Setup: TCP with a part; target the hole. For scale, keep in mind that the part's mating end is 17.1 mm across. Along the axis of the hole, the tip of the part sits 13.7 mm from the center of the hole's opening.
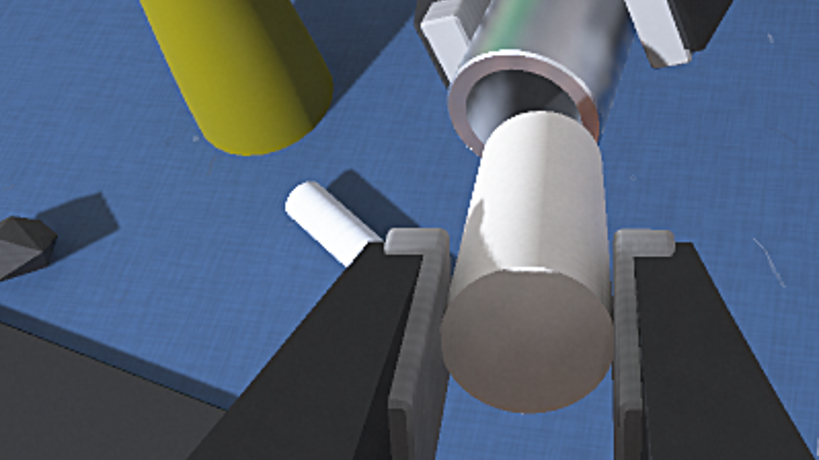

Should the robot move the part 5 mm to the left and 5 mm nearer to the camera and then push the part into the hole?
No. That move goes the wrong way. Tilt the part's back end 7 deg to the left and 18 deg further from the camera, pivoting on its tip. Move the part 5 mm to the left and 5 mm further from the camera. Then slide it straight in.
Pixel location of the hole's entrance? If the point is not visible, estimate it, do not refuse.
[523, 117]
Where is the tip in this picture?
[542, 165]
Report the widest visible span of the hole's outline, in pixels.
120 px
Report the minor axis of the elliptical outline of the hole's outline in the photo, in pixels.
89 px
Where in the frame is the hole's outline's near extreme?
[539, 74]
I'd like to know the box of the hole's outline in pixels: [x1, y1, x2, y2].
[465, 69, 581, 163]
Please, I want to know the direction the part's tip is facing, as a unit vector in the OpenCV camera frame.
[0.00, -0.42, 0.91]
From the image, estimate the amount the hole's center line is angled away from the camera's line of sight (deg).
42 deg
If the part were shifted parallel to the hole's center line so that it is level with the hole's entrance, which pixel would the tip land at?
[565, 103]
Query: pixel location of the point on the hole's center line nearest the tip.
[497, 180]
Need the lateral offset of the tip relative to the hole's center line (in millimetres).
7 mm
